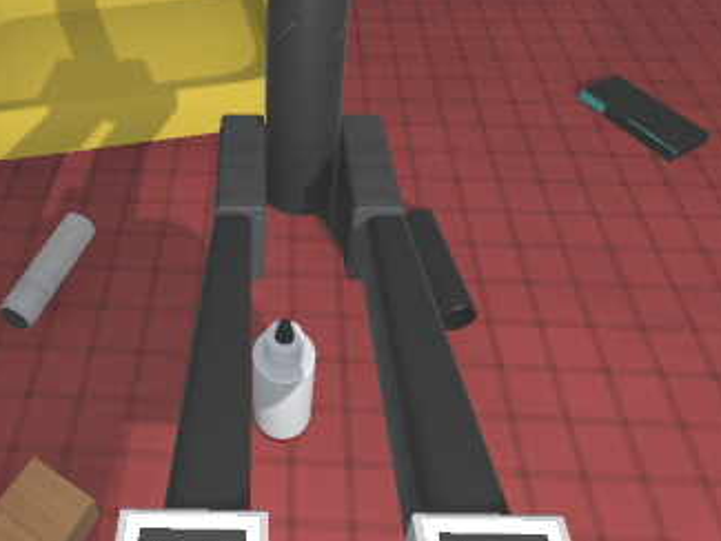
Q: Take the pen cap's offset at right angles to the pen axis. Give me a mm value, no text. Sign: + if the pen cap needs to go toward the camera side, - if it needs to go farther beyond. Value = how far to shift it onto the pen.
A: -11
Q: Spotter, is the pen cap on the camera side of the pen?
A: Yes
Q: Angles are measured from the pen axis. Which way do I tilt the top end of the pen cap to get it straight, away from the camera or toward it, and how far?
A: Toward the camera, 12 degrees
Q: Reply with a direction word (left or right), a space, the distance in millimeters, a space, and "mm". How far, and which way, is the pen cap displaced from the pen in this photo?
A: right 2 mm
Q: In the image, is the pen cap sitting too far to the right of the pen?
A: Yes
